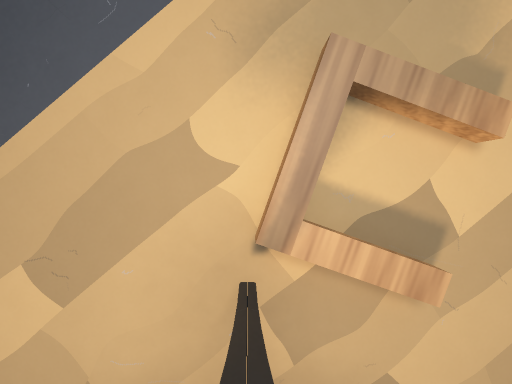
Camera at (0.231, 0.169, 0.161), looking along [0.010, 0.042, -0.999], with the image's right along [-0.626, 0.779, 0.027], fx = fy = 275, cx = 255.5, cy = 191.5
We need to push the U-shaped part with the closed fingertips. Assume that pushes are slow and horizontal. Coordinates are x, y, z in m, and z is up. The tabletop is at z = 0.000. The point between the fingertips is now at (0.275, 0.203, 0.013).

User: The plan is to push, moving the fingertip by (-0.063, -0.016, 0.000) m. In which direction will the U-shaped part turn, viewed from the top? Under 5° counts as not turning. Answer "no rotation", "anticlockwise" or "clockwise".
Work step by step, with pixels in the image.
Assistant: The push goes from (247, 284) to (298, 176).
In the image, it goes mostly up.
The center of mass is at (359, 166).
The push's line passes left of the center of mass.
Pushing up, left of the center of mass, turns it clockwise.
Answer: clockwise
